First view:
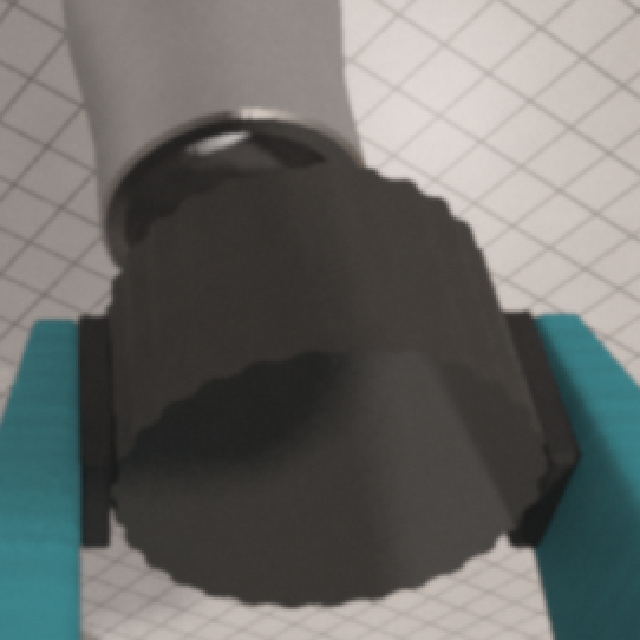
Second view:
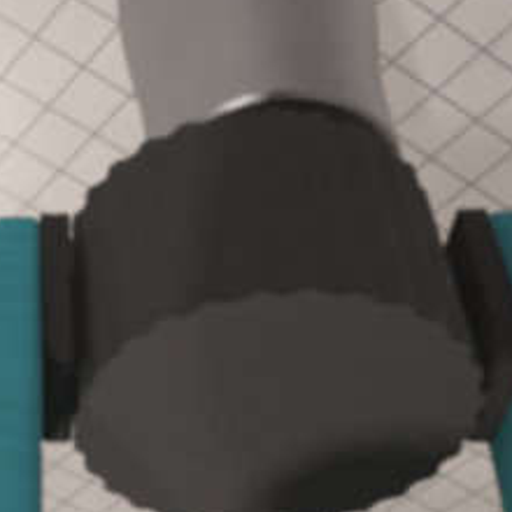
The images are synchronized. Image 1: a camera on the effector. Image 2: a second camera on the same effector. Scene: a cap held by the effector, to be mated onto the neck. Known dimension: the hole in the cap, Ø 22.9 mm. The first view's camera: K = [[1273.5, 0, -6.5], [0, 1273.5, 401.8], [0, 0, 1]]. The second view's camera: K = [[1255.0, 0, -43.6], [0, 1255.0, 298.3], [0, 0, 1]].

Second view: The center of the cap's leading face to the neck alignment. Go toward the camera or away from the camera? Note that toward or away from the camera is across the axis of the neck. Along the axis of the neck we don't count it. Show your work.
The second view: leading end at (244, 247), neck at (275, 196)
The first view: leading end at (292, 312), neck at (234, 220)
Let g be the gap along the axis, d the offset away from the second view's camera, and s the offset to the right in the second view
s ≈ -3.1 mm
In the second view it looks 3.6 mm out along the axis: 0.66 g + 0.75 d + 0.02 s = 3.6
In the first view it looks 7.8 mm out along the axis: 0.7 g - 0.71 d + 0.01 s = 7.8
Solving: g = 8.5 mm, d = -2.6 mm
=> Away
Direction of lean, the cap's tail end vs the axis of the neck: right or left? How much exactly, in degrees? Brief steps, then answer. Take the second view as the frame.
Leading end at (244, 247)
10 mm back along its center line: (259, 342)
If it were straight, that would be at (256, 337)
The difference has a component of 2.2 px right
At about 13.6 px/mm, that's 2.2 / 13.6 = 0.2 mm
Its tail end leans asin(0.2 / 10) = 1° that way, so its leading end points left
=> 1° right
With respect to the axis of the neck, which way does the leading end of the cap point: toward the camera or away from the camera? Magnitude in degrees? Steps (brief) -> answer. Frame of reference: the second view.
Leading end at (244, 247)
10 mm back along its center line: (259, 342)
If it were straight, that would be at (256, 337)
The difference has a component of 5.9 px away from the camera
At about 9.03 px/mm, that's 5.9 / 9.03 = 0.7 mm
Its tail end leans asin(0.7 / 10) = 4° that way, so its leading end points toward the camera
=> 4° toward
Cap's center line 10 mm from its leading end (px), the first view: (308, 409)
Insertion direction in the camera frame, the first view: [0.00, -0.79, 0.62]
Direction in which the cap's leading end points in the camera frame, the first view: [0.04, -0.75, 0.66]
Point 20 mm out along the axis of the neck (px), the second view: (304, 368)
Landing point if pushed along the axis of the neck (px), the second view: (235, 179)
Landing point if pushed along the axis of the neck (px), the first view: (277, 234)
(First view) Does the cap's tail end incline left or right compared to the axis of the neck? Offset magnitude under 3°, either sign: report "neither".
neither
